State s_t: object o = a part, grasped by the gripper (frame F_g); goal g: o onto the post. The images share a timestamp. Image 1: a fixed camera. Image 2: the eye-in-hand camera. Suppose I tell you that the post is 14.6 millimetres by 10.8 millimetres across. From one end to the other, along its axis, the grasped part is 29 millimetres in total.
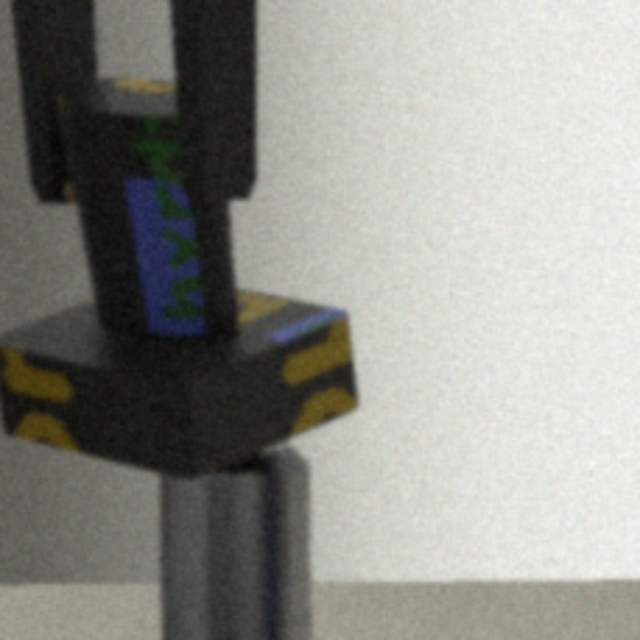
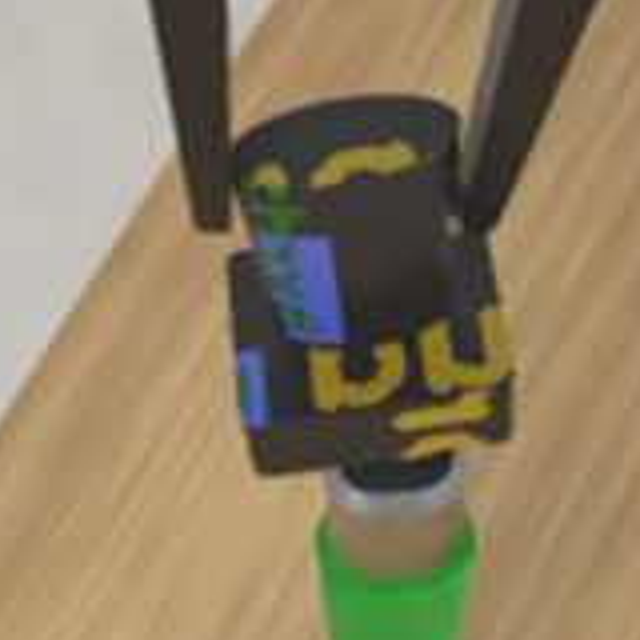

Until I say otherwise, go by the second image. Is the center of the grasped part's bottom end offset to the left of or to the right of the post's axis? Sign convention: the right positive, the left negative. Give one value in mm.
-2
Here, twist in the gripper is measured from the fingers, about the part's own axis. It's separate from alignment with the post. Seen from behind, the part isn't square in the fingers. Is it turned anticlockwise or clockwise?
anticlockwise
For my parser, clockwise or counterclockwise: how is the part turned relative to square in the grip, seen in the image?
counterclockwise
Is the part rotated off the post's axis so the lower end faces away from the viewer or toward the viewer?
Toward
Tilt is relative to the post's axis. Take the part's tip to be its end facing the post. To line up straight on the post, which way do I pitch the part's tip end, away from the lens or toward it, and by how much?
Away from the lens, 10°
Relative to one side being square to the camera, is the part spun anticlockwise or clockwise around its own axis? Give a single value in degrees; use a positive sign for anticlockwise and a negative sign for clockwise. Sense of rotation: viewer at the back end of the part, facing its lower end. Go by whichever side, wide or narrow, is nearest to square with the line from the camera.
1
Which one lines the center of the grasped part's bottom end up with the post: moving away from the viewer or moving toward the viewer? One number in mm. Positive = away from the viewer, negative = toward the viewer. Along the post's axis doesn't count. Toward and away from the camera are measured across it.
-7
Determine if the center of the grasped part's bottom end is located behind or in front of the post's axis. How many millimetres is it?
Behind, 7 mm
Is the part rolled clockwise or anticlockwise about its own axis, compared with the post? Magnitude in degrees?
Anticlockwise, 1°
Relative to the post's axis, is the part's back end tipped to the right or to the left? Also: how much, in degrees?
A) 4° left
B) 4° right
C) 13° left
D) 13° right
A
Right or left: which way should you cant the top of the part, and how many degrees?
Right, 4 degrees
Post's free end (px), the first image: [233, 442]
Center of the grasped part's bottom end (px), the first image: [180, 421]
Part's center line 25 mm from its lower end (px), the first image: [143, 143]
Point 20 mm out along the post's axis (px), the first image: [230, 215]
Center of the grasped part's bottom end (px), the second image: [371, 374]
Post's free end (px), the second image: [396, 456]
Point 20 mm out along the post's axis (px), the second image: [397, 355]
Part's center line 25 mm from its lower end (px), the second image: [346, 180]
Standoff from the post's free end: 3 mm
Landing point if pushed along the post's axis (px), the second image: [371, 389]
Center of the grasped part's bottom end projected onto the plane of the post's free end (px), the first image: [181, 455]
